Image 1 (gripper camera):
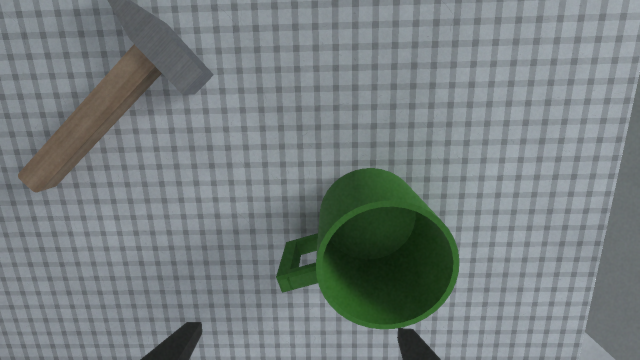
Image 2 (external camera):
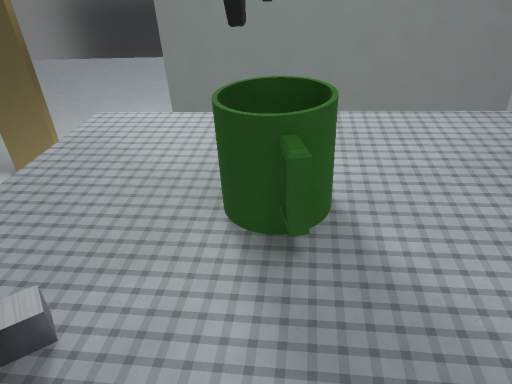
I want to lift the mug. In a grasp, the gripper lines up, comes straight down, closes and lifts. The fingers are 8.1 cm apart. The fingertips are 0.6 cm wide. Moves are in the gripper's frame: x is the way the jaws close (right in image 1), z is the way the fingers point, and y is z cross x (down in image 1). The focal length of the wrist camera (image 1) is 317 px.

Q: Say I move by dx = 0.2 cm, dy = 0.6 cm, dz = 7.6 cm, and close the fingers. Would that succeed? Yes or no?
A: Yes

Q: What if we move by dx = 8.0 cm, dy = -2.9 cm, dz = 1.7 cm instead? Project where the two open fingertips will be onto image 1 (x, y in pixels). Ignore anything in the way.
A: (391, 249) and (578, 253)

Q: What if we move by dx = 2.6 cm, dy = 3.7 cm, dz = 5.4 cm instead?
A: (283, 318) and (417, 322)

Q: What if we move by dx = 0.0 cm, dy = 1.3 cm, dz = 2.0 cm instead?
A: (220, 321) and (386, 326)
